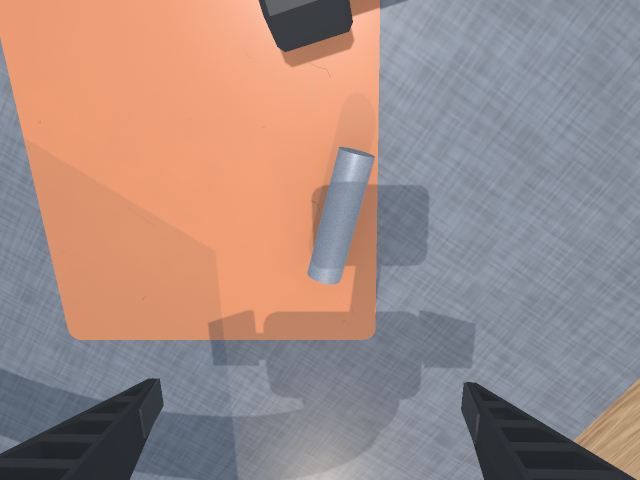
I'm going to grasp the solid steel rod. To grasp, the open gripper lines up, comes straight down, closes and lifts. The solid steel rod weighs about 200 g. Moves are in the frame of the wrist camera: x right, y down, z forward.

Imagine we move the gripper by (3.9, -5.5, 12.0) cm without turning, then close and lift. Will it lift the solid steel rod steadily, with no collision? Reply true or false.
true

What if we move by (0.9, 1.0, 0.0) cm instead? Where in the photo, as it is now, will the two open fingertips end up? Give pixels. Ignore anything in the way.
(189, 423) and (490, 428)
